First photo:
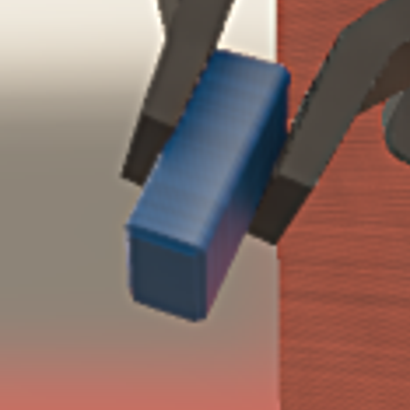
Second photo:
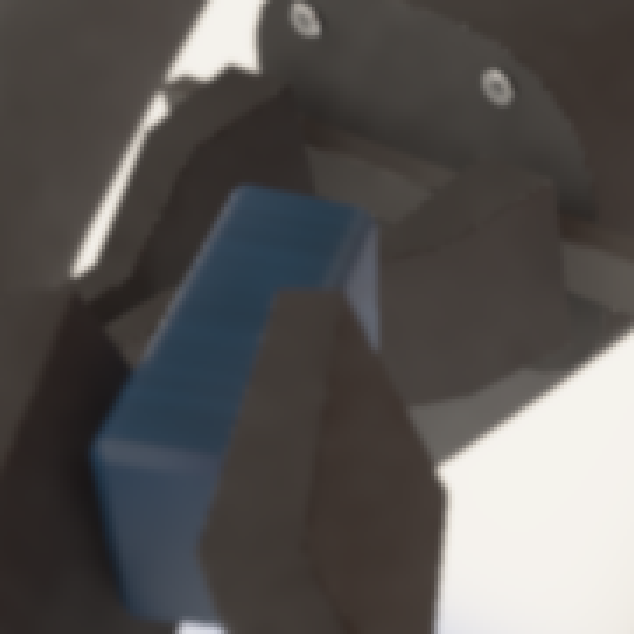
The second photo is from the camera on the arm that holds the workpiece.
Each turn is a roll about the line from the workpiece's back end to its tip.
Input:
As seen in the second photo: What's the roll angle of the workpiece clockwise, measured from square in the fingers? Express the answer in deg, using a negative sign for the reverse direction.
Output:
14

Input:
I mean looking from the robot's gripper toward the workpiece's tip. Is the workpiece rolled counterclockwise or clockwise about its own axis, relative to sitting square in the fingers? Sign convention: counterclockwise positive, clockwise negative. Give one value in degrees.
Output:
-14

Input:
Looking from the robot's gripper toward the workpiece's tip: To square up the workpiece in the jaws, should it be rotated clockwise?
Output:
No
